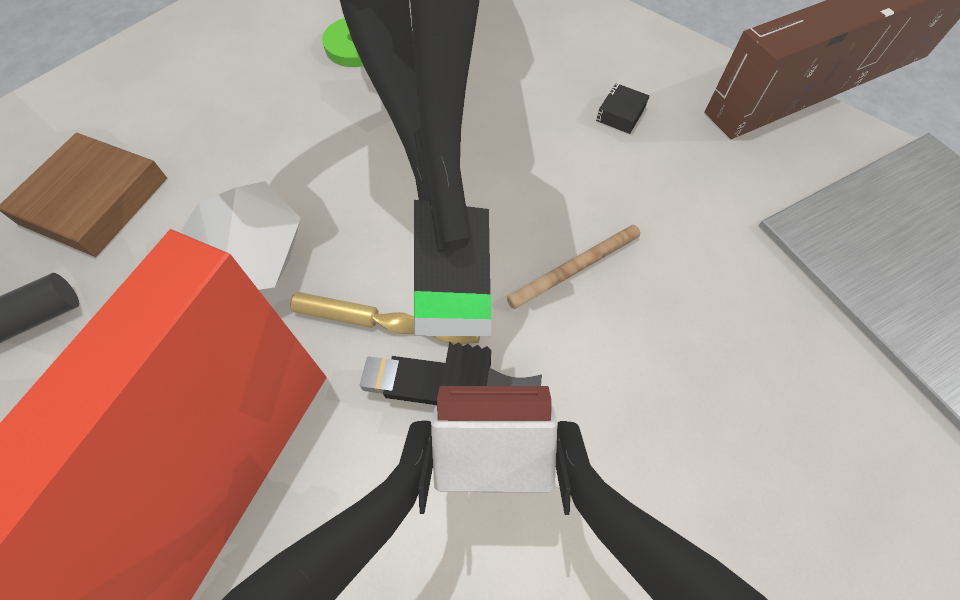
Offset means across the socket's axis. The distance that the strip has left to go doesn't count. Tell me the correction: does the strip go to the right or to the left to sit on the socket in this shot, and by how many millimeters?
To the right, 9.0 millimeters

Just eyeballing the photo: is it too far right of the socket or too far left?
It's too far left.

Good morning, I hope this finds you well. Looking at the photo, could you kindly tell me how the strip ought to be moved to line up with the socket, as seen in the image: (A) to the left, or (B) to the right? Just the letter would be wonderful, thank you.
B

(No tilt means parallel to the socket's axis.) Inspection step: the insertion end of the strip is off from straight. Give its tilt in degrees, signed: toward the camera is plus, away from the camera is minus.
25°

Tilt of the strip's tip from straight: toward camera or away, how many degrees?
Toward, 25°

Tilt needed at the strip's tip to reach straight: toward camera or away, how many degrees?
Away, 25°

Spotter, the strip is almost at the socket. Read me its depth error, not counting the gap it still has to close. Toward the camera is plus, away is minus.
-3.5 mm

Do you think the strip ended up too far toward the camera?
No

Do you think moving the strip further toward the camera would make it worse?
No
